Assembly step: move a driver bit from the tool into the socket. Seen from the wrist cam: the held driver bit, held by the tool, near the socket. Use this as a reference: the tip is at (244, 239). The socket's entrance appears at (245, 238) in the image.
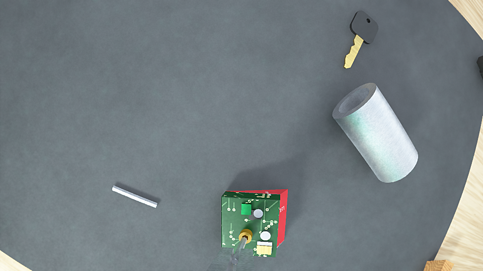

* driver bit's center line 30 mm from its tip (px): (235, 259)
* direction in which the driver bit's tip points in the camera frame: [0.15, 0.03, 0.99]
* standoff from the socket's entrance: 3.3 mm
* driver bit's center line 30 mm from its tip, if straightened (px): (235, 264)
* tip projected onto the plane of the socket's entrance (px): (244, 237)

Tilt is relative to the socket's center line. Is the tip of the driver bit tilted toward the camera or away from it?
away

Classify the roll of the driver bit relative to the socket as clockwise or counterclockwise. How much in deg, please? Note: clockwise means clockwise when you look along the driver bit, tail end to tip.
Hard to tell from this view: probably between 22° clockwise and 22° counterclockwise. A closer look or another angle would help.
